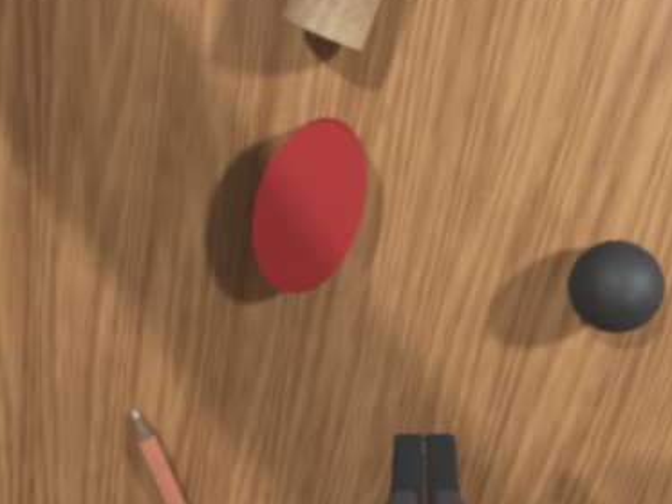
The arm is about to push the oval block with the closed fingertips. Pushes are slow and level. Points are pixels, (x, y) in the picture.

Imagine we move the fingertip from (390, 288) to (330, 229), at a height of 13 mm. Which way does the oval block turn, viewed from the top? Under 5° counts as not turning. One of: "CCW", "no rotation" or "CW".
no rotation
